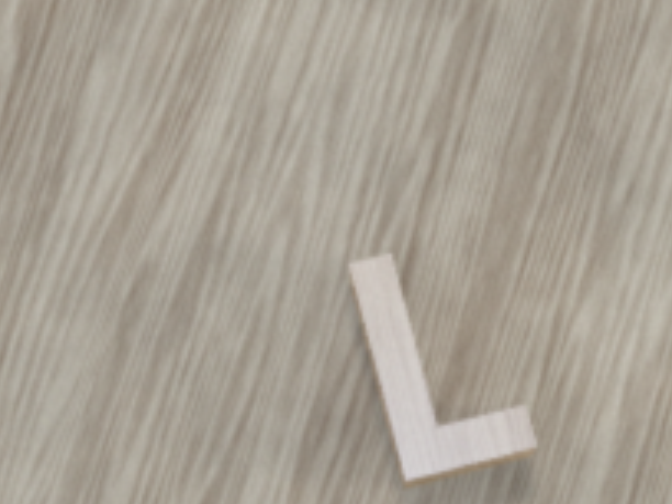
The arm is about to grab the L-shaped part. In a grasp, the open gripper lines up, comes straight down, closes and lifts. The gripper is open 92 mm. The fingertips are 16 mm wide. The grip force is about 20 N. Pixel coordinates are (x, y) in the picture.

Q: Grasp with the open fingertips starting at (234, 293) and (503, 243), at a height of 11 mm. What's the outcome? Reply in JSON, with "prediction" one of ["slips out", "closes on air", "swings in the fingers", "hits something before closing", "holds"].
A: {"prediction": "holds"}
